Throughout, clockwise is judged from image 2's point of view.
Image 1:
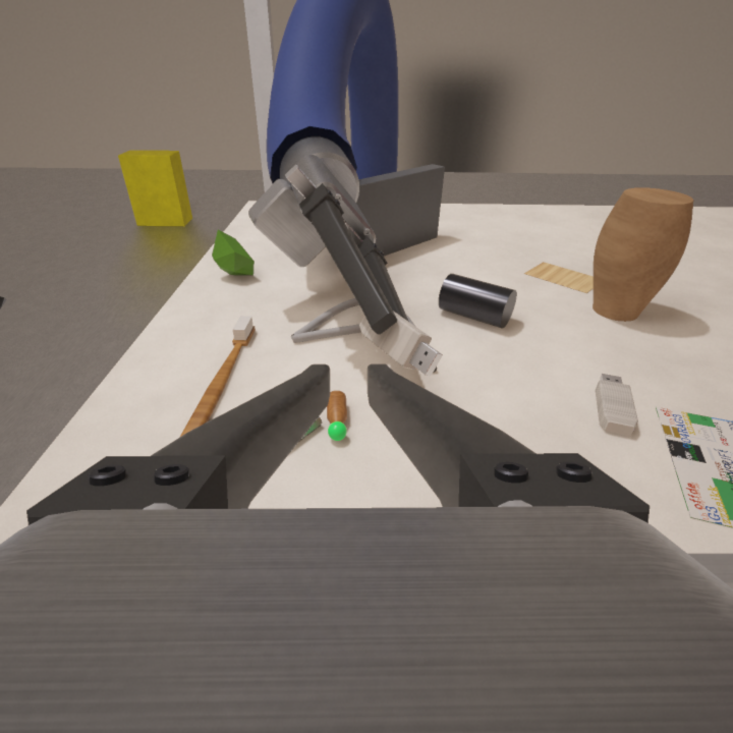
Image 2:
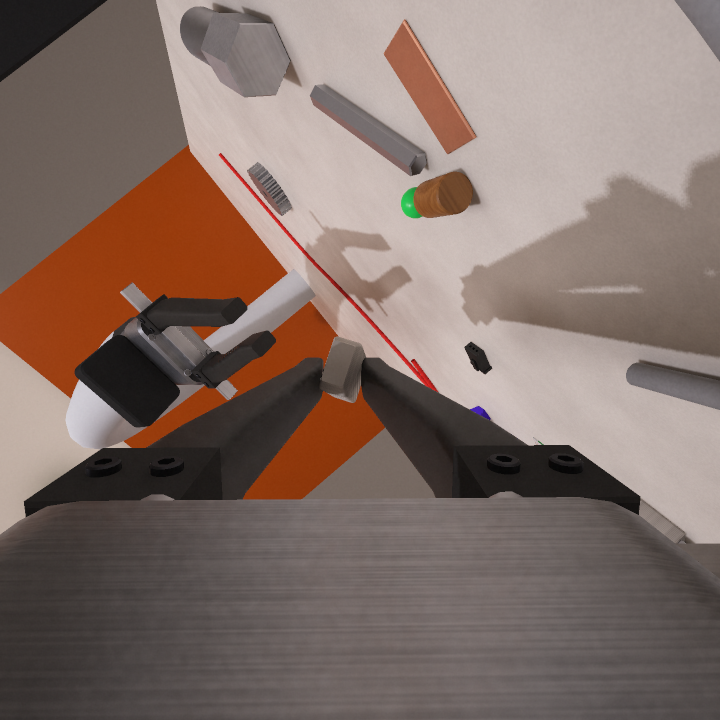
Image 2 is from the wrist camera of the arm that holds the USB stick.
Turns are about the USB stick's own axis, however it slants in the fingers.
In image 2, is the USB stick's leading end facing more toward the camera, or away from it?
Away

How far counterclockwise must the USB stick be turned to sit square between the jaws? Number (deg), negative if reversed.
+18
